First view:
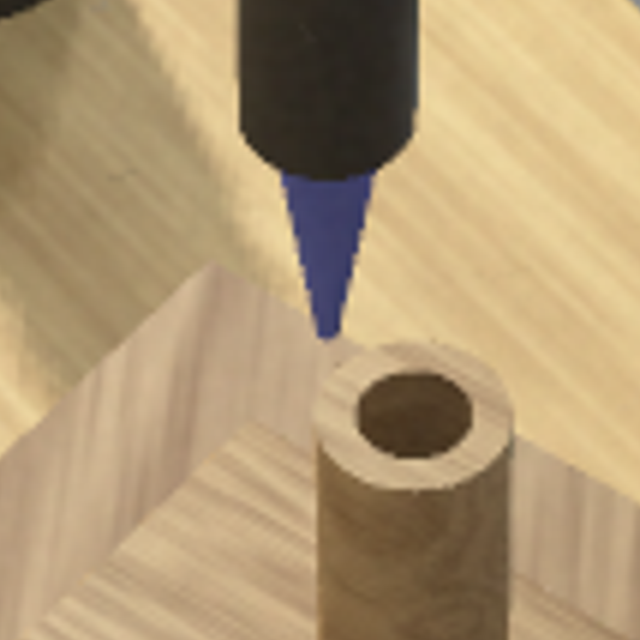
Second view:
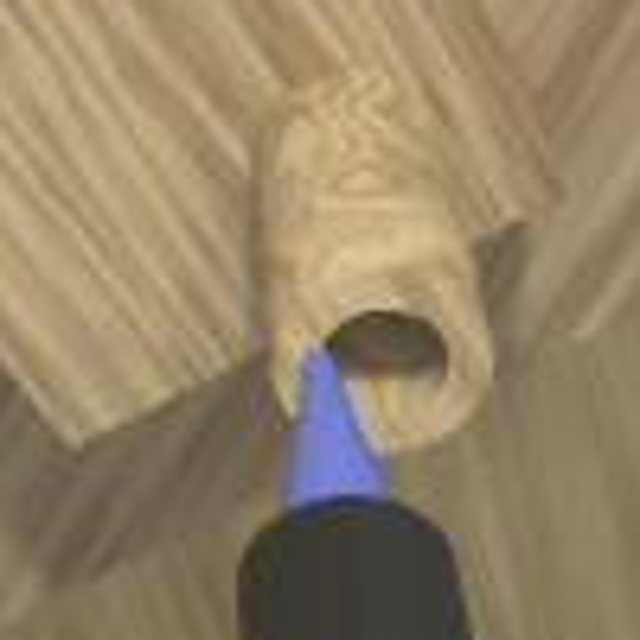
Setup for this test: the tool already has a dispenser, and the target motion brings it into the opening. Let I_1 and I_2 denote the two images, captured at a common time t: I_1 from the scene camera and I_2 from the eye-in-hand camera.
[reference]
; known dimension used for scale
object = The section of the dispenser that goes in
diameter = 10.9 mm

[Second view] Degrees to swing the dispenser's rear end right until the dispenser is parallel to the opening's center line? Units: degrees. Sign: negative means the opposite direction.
0

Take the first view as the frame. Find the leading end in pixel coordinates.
[327, 332]

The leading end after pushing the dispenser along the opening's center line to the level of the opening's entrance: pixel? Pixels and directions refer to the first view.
[328, 389]

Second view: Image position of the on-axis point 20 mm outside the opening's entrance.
[406, 501]

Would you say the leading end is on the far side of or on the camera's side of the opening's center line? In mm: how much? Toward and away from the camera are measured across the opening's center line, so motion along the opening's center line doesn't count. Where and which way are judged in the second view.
7 mm to the camera's side

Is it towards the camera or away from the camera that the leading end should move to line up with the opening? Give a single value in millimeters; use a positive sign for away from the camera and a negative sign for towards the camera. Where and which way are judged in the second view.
+7

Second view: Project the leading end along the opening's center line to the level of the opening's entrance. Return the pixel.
[310, 306]

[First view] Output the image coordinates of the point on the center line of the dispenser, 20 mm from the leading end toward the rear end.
[327, 186]

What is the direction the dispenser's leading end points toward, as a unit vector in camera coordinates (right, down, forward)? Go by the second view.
[0.00, -0.53, 0.85]

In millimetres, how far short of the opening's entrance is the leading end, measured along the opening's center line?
8 mm

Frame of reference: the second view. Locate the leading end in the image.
[316, 358]

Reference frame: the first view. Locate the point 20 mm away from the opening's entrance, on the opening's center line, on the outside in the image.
[414, 271]

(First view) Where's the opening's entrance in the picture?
[413, 415]

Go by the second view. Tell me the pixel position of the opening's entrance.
[383, 364]

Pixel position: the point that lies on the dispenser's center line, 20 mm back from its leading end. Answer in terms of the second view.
[336, 504]

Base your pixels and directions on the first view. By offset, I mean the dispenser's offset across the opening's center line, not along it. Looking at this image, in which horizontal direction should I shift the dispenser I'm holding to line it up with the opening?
To the right.

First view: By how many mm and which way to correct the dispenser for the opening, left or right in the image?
8 mm right

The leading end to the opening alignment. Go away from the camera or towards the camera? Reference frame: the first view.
Towards
